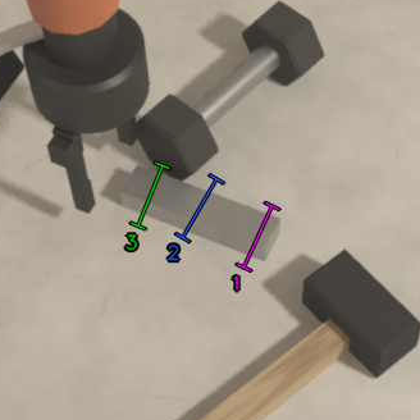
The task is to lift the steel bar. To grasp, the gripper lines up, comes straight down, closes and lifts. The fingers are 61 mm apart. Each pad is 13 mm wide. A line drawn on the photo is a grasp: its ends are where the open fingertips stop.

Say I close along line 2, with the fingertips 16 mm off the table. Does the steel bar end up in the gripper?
Yes
